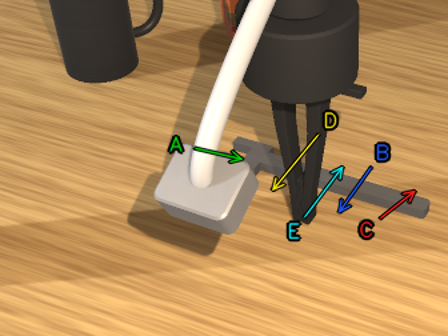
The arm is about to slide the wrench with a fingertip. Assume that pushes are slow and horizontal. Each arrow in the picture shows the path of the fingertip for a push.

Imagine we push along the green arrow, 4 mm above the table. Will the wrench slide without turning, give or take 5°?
Yes.
